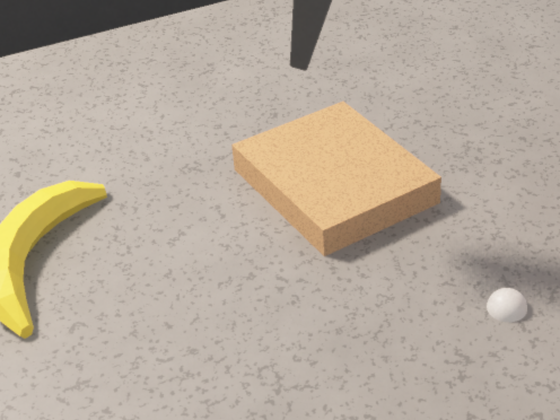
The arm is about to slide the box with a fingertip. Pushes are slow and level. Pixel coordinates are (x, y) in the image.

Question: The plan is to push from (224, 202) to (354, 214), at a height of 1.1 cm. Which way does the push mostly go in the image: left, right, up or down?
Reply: right

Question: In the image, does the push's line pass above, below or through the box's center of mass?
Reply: Below it

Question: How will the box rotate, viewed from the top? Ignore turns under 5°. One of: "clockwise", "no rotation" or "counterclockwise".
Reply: counterclockwise
